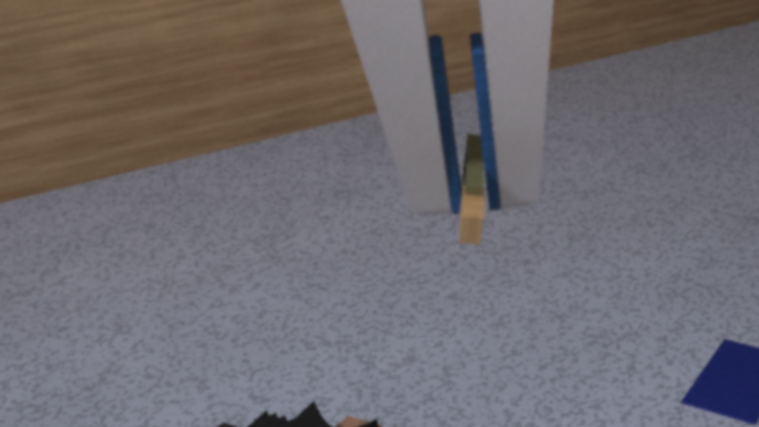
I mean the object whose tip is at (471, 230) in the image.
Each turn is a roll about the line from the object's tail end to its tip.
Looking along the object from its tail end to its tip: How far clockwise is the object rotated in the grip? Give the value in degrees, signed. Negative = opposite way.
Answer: -12

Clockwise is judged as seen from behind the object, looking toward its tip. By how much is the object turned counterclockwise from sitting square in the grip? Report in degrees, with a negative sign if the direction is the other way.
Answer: +12

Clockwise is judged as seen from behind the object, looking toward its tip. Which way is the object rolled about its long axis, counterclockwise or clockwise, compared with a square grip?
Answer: counterclockwise

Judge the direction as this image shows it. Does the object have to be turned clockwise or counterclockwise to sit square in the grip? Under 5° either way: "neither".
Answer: counterclockwise
